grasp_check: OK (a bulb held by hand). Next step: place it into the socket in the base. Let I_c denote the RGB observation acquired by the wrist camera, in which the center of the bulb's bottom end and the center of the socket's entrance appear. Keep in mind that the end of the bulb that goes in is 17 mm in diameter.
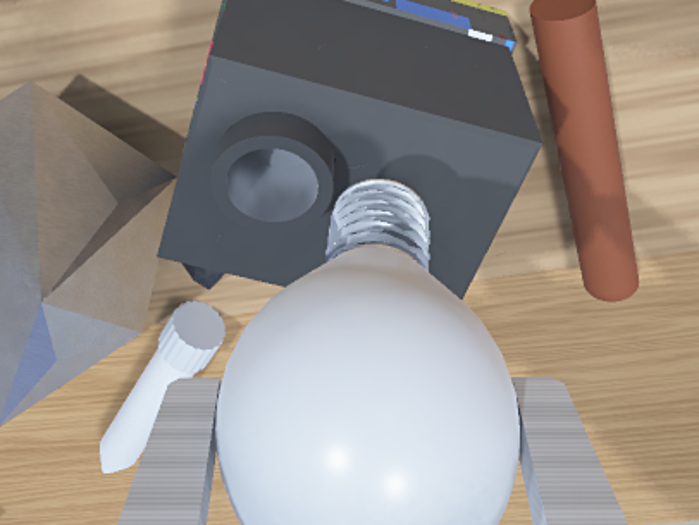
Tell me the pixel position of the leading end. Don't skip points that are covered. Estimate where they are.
(380, 215)
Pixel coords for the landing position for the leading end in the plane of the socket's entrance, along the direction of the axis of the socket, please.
(378, 173)
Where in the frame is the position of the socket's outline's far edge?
(271, 221)
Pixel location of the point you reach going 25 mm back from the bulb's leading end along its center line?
(372, 329)
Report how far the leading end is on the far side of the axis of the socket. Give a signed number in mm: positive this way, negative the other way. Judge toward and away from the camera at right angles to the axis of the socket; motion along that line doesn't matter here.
-4
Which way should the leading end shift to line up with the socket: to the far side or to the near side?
far side
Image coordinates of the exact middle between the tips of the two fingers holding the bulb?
(365, 389)
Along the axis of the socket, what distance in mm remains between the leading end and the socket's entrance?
12 mm
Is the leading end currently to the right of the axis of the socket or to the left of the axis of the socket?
right
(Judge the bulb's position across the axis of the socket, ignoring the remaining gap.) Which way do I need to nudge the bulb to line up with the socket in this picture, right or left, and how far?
Left, 20 mm
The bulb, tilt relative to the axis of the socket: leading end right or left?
right
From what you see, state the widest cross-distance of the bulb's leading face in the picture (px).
89
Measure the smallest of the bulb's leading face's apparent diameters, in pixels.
68
